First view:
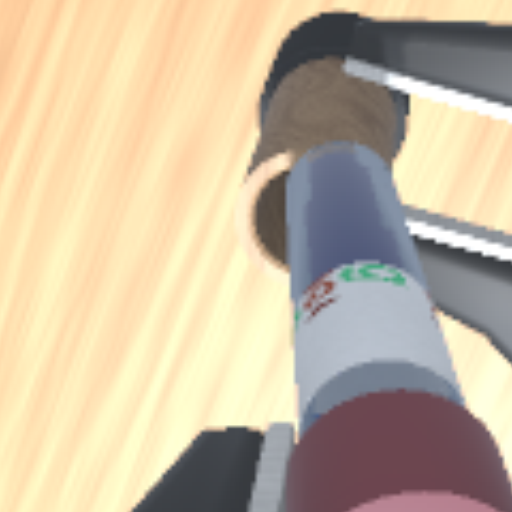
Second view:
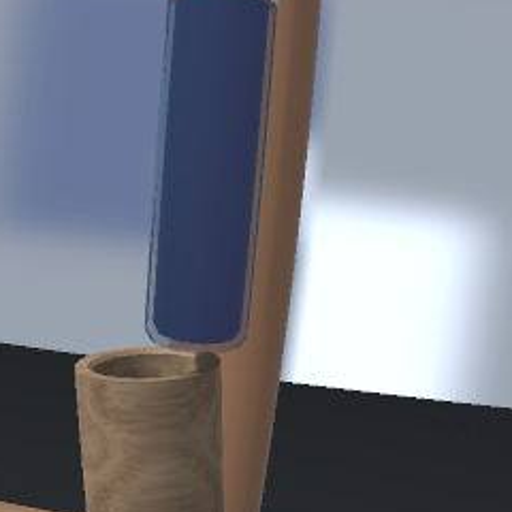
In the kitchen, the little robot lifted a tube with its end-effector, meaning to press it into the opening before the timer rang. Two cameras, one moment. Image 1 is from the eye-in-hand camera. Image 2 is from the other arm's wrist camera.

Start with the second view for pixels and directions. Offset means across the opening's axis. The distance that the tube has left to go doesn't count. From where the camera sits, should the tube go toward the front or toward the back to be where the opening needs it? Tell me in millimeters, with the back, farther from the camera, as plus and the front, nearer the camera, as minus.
+2 mm
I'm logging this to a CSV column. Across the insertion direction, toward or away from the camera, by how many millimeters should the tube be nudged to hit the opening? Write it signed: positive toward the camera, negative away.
-2
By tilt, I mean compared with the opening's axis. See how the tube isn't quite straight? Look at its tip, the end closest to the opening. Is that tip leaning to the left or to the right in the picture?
Left
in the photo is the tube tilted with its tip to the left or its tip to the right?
left
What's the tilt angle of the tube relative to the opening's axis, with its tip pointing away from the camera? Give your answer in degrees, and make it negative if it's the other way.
5
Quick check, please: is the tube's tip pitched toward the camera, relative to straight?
No
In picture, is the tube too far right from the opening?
Yes
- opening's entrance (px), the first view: (311, 221)
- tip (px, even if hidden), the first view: (340, 191)
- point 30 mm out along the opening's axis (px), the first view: (283, 363)
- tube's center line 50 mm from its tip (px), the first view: (382, 420)
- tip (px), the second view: (195, 339)
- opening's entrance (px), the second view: (147, 362)
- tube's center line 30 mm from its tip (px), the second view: (218, 49)
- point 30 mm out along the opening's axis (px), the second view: (137, 83)
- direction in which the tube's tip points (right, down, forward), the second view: [-0.08, 0.96, 0.27]
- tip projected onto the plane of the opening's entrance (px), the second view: (196, 364)
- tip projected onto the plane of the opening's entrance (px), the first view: (341, 181)
